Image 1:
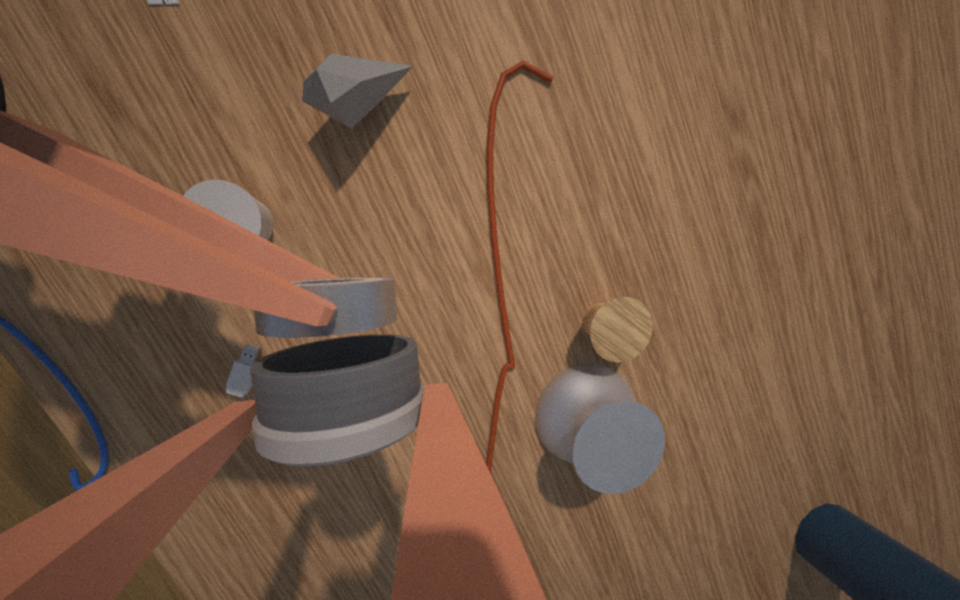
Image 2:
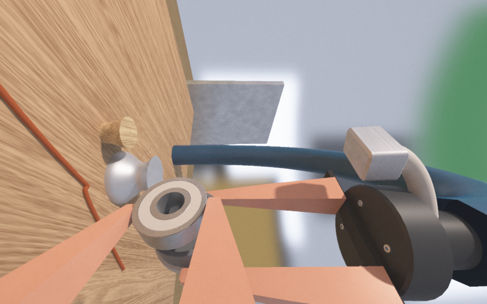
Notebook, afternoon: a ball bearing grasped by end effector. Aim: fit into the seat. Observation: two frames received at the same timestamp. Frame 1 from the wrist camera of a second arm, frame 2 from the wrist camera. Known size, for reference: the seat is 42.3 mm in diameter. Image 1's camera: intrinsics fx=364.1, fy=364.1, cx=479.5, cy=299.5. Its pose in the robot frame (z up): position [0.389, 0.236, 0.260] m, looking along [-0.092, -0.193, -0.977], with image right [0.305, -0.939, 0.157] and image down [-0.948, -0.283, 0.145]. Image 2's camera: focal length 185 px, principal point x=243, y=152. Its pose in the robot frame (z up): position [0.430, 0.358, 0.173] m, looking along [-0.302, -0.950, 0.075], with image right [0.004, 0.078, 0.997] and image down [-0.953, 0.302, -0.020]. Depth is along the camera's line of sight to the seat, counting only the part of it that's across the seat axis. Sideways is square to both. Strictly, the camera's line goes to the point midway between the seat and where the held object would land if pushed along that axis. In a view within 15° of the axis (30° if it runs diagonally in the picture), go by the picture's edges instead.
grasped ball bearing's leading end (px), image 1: x=331, y=323
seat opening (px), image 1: x=339, y=351
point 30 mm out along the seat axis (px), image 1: x=328, y=255
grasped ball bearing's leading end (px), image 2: x=176, y=216
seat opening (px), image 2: x=187, y=218
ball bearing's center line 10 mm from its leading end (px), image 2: x=172, y=206
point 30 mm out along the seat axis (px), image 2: x=176, y=189
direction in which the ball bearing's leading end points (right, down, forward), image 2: [0.01, 0.79, 0.61]
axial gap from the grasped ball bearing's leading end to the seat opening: 8.2 mm
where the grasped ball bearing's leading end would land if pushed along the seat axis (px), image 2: x=179, y=223
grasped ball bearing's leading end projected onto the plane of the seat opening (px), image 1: x=334, y=348

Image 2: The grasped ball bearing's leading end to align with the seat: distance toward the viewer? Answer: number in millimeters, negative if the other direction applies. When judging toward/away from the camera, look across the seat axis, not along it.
-0.1

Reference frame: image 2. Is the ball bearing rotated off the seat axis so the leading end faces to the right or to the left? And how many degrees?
1 degree left

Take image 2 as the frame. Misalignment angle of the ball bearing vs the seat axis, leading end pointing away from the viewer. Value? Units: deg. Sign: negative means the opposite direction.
-2

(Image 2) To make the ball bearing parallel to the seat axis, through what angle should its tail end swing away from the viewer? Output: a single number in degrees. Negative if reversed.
-2
